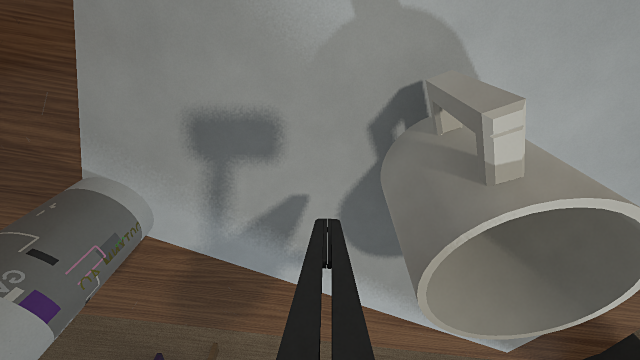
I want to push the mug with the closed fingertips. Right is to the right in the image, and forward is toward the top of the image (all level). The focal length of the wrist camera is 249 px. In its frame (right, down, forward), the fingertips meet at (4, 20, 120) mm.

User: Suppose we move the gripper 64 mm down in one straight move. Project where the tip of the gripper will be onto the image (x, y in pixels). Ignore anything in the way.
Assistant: (328, 160)

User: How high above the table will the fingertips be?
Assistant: -8 mm

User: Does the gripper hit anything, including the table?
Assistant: Yes
